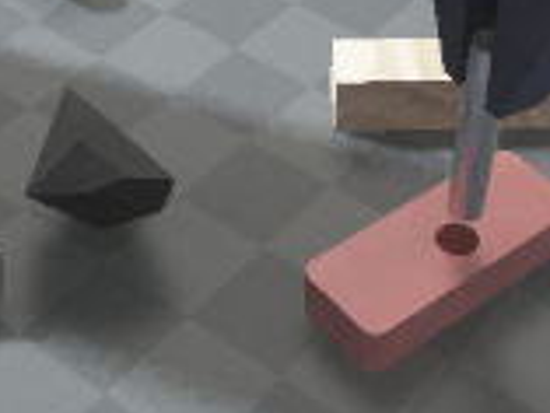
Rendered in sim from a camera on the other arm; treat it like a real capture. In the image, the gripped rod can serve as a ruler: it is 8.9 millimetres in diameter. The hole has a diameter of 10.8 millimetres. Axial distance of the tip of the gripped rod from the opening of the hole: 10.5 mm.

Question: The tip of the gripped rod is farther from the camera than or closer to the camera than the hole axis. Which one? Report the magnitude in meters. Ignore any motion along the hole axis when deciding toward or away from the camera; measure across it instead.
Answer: 0.0004 m farther
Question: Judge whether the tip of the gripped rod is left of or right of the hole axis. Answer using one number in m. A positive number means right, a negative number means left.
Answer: +0.0007
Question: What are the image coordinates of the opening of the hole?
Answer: [457, 239]
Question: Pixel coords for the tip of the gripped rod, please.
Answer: [465, 208]
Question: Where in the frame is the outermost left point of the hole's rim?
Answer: [434, 235]
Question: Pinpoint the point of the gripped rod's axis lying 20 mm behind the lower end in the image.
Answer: [475, 147]
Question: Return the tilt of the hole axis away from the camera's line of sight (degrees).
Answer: 43
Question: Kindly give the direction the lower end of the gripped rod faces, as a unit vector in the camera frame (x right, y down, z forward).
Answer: [0.00, 0.67, 0.74]
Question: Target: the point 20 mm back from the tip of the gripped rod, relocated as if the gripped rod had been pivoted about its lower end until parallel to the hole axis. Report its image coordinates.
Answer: [475, 147]
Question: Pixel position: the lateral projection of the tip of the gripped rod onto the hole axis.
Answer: [461, 209]
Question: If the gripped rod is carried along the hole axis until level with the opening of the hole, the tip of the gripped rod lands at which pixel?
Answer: [459, 238]
